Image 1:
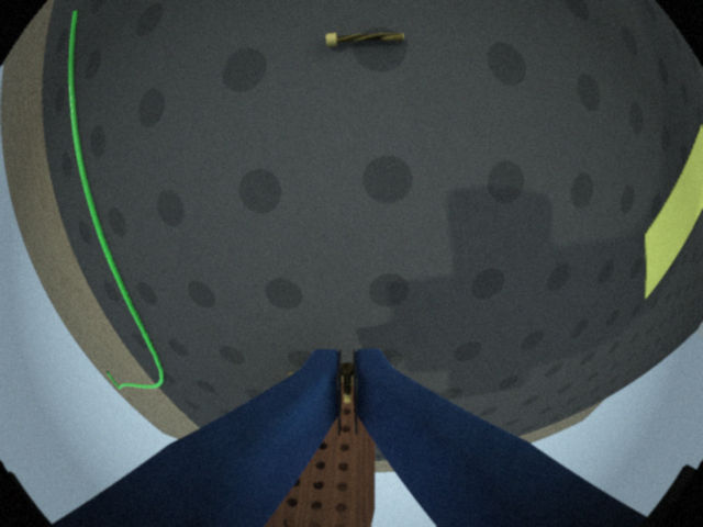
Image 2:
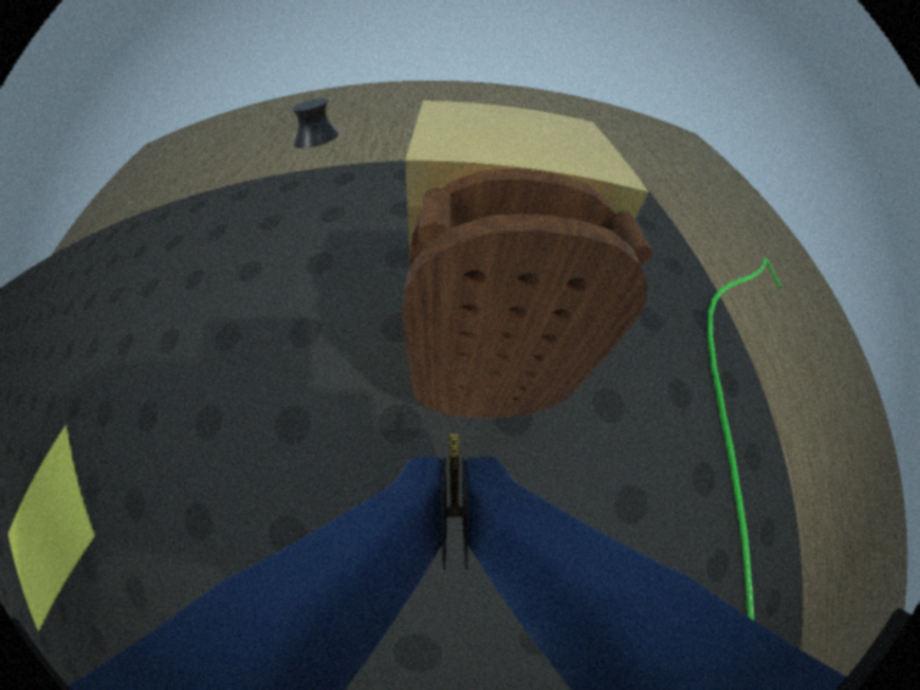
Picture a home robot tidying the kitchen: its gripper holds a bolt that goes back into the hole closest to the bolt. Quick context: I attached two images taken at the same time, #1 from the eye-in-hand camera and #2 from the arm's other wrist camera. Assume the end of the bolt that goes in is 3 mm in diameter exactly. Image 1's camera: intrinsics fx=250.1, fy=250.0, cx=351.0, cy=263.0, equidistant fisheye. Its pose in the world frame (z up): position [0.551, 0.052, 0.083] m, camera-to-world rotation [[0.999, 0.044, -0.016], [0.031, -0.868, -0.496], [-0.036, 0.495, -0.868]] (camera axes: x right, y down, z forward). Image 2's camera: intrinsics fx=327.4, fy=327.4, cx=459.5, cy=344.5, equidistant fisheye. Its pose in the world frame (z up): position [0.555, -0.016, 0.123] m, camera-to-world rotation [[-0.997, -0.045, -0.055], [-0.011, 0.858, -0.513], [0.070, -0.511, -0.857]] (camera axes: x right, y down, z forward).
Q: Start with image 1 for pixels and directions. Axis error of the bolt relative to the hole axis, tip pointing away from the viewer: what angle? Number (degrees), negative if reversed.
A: 0

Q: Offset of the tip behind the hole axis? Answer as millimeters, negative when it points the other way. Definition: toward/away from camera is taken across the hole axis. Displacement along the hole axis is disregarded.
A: -0.5

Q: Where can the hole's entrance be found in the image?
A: (346, 411)

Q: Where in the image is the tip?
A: (347, 400)

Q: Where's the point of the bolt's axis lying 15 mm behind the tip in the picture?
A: (347, 380)

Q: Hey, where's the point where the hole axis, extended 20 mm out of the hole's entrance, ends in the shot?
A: (346, 388)

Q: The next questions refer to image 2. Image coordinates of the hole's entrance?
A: (455, 399)

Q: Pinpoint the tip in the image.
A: (453, 435)

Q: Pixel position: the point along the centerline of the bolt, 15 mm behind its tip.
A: (454, 487)

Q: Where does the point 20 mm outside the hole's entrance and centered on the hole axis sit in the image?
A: (455, 465)

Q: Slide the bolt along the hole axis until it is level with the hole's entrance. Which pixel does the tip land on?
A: (453, 398)

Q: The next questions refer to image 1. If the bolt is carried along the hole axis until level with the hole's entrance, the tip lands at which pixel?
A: (347, 412)

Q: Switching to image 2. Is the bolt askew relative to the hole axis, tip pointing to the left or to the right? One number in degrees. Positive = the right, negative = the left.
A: 0
